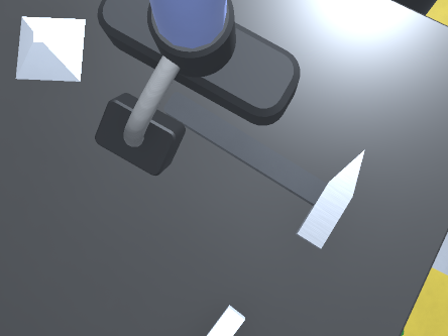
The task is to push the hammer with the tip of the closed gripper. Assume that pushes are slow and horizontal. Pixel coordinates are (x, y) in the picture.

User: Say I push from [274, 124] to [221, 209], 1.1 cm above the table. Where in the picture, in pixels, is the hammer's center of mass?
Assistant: [321, 199]

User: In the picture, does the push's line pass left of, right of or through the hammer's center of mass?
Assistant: Left of it

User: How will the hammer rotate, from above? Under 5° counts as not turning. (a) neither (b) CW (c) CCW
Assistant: c
